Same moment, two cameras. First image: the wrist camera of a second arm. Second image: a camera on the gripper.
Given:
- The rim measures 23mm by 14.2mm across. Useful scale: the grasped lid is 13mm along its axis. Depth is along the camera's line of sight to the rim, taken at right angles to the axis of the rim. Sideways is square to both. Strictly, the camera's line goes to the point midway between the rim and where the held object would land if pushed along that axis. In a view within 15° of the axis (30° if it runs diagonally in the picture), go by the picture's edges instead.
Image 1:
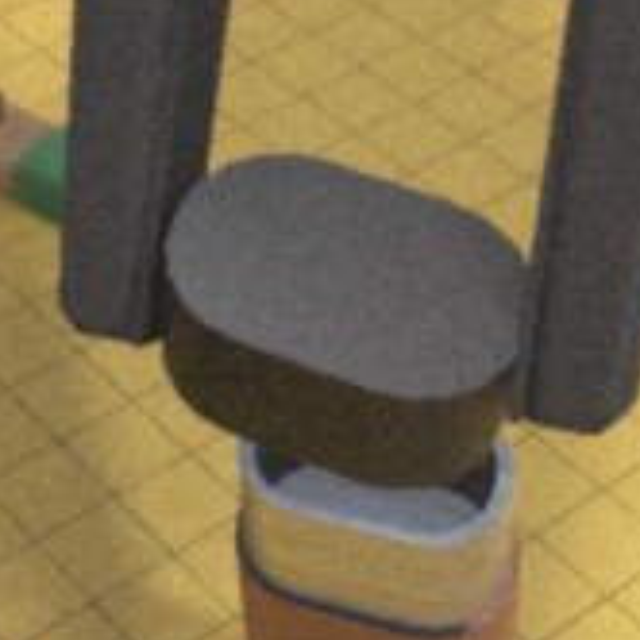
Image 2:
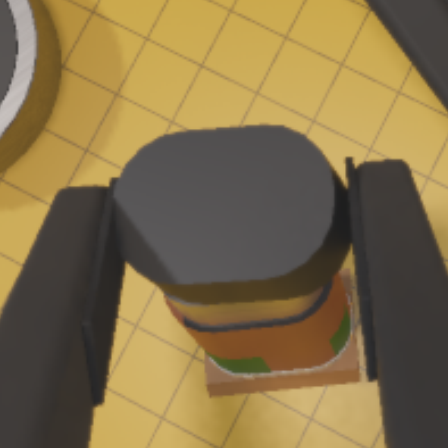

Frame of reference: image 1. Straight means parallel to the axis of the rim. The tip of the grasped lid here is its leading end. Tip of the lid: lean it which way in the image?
Right
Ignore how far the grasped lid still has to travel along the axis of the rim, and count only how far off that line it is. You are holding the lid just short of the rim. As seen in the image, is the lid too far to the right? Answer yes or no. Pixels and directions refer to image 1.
No
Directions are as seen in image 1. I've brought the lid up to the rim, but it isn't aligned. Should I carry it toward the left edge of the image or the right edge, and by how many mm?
The right edge, 3 mm
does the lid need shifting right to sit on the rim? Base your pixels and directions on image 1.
yes
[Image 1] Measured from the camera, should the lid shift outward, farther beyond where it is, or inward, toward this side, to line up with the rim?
Inward
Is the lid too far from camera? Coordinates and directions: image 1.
Yes
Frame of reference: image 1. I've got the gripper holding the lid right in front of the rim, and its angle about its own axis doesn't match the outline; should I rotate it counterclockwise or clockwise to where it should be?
Rotate it 4° counterclockwise.
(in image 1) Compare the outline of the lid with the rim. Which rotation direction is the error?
Clockwise
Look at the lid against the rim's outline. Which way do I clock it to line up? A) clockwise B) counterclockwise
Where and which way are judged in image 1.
B
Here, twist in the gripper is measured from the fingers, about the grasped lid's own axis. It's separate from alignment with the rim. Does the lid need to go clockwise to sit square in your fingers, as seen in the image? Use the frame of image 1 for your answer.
No
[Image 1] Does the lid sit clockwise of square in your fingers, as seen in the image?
Yes
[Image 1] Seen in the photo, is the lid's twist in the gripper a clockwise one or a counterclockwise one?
It's a clockwise twist.
